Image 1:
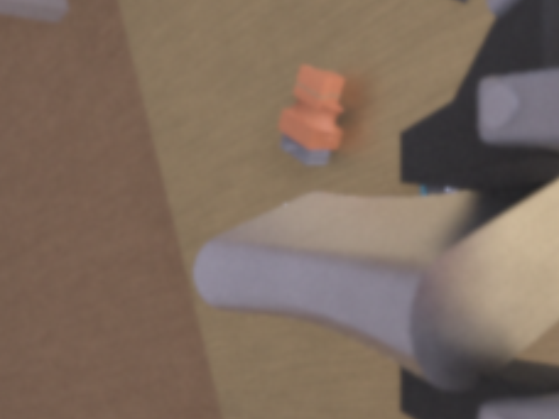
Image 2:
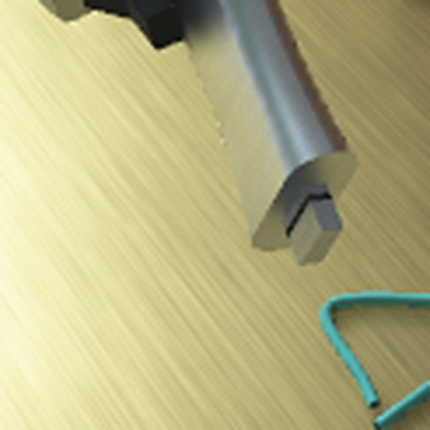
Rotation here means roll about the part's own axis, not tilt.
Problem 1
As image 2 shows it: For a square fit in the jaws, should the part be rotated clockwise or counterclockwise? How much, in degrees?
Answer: 27.1° counterclockwise
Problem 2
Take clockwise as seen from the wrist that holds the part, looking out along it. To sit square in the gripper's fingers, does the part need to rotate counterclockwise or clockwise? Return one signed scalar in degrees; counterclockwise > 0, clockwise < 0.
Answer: -27.1
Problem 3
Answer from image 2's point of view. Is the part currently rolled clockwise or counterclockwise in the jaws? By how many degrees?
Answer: 27.1° clockwise
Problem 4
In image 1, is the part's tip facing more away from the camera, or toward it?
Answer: Away
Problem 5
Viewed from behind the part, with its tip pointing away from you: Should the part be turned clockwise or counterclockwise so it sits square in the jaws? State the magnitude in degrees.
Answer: 27.1° clockwise
